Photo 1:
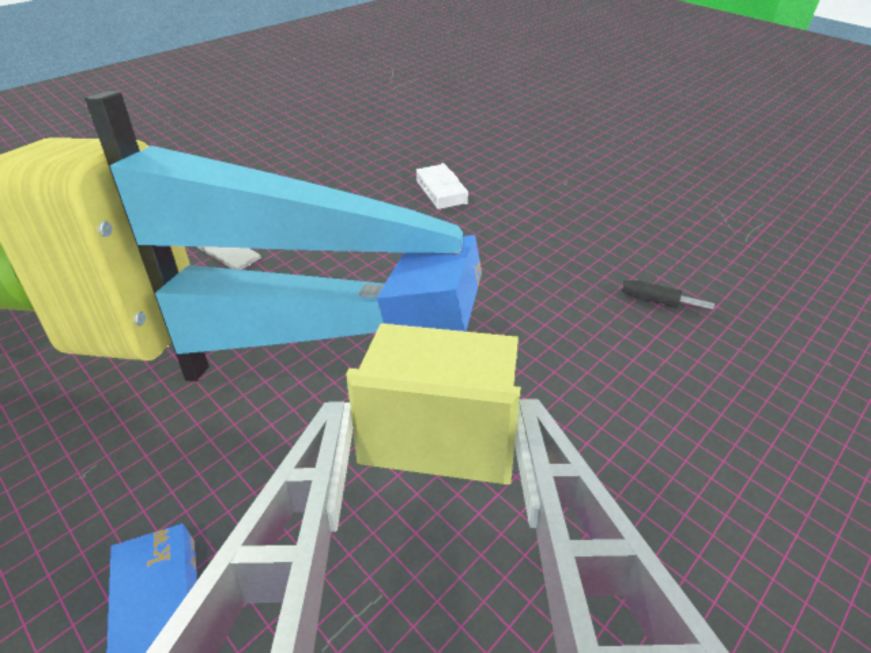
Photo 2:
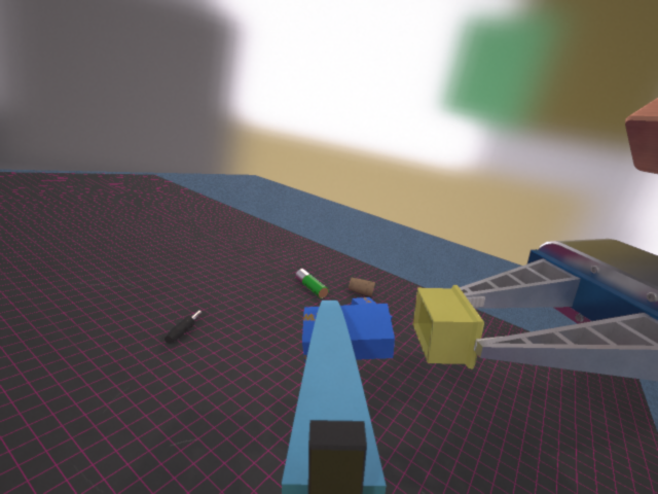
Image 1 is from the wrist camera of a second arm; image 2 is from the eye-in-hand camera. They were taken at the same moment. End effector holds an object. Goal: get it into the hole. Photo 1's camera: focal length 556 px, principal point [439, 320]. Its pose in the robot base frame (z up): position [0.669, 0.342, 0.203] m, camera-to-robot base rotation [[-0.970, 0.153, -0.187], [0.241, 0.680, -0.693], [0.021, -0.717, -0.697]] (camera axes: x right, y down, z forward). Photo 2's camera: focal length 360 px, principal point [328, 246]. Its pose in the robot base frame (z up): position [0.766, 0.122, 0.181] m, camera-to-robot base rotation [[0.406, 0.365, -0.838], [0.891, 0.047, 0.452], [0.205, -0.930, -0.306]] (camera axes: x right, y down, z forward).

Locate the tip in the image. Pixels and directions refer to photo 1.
[420, 315]
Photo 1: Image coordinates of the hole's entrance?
[448, 368]
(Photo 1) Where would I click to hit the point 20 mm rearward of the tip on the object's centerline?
[433, 285]
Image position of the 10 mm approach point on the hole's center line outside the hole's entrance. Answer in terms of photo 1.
[454, 345]
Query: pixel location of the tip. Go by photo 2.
[390, 329]
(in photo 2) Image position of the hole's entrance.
[422, 323]
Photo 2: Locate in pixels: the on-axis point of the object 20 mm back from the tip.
[349, 331]
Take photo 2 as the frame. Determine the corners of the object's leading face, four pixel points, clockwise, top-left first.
[387, 303], [394, 338], [393, 358], [386, 322]
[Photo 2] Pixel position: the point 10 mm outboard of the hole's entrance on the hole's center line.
[403, 322]
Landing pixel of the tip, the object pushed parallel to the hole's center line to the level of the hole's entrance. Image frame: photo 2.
[428, 330]
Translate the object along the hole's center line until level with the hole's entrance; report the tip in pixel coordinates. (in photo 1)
[406, 355]
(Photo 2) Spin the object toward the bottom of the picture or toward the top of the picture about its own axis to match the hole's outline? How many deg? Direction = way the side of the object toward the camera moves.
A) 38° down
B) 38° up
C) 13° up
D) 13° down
C
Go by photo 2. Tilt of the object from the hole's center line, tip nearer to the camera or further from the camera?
Nearer
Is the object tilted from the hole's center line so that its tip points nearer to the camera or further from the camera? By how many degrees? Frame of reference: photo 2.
3° nearer
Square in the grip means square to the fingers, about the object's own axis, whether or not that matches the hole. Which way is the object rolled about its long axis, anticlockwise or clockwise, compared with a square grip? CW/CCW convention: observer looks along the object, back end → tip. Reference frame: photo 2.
Clockwise
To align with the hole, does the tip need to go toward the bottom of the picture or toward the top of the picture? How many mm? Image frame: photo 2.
3.6 mm up
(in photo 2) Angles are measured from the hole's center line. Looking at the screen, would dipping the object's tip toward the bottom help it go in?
Yes
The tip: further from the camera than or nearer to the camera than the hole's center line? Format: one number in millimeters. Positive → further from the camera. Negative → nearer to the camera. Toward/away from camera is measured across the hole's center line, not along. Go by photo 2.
-10.6
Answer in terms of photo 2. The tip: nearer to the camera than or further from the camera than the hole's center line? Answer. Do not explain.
Nearer
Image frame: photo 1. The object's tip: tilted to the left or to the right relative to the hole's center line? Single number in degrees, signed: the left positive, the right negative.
+1
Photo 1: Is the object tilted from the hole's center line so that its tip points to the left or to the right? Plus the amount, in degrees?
1° left
